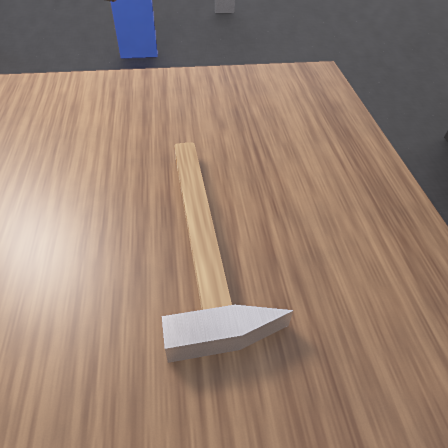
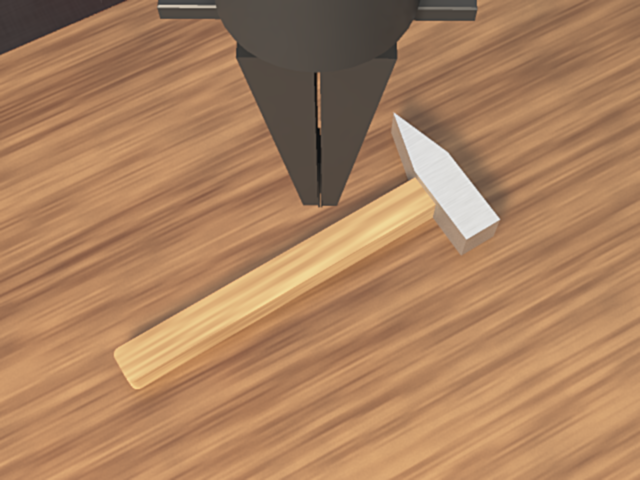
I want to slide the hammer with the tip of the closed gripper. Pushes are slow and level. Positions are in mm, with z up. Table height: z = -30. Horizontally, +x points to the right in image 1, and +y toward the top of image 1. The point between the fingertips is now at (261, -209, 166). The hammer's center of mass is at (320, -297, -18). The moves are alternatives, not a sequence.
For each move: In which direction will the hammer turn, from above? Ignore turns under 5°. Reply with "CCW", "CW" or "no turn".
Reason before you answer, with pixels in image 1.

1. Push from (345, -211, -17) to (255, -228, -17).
Center of mass: (214, 313)
Path: (242, 226) to (139, 239)
Looking along the push, its line passes 80 mm right of the center of mass.
Pushing on the right turns it counterclockwise.
Answer: CCW

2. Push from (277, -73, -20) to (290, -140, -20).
Center of mass: (214, 313)
Path: (179, 136) to (187, 175)
The line of the push goes through the center of mass.
That leaves almost no lever to turn it.
Answer: no turn
